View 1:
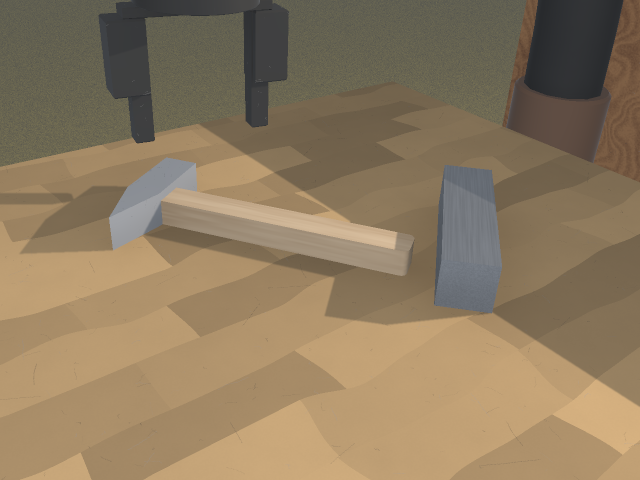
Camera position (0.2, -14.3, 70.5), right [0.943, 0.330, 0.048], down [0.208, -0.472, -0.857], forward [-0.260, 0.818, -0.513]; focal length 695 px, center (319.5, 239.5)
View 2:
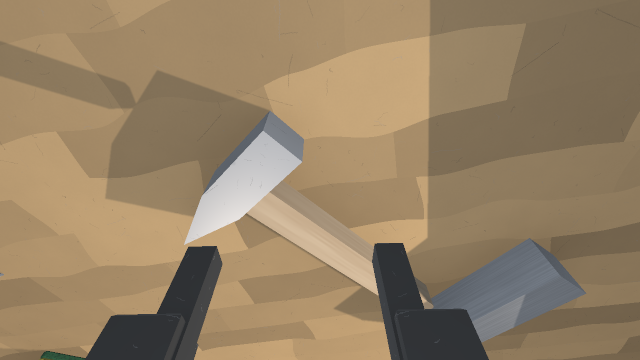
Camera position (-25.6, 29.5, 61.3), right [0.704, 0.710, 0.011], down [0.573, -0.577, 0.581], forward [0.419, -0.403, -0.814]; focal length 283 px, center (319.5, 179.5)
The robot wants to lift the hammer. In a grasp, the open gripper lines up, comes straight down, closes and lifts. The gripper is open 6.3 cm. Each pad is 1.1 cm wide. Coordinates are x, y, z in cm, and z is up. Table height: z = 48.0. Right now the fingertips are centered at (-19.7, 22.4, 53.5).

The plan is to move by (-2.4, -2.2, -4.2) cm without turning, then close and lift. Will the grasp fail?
No.

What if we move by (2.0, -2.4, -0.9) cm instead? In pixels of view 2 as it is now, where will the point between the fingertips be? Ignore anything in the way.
(294, 279)

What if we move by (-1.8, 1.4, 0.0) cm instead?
(285, 210)

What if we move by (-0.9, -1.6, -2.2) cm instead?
(263, 223)

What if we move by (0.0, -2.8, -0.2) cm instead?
(255, 278)
